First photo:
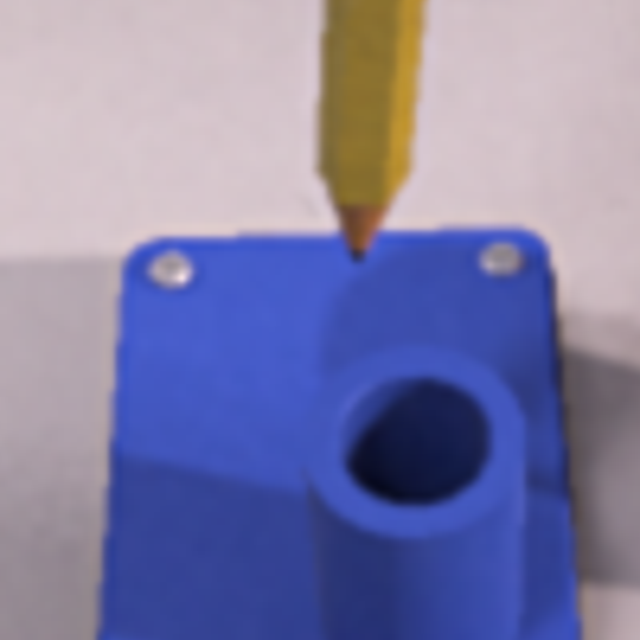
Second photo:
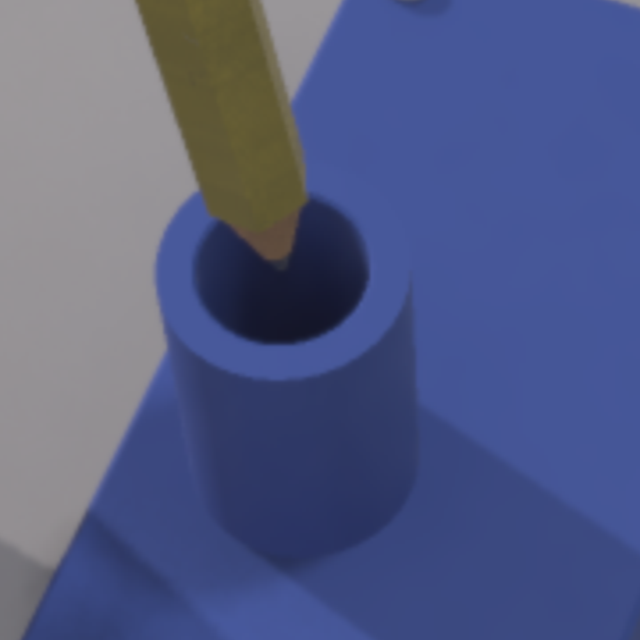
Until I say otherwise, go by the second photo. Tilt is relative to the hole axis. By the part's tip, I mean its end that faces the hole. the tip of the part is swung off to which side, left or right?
right
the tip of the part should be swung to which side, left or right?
left
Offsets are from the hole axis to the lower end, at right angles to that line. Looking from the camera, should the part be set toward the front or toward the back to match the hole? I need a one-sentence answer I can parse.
It should be set toward the back.
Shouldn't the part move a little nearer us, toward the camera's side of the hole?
No
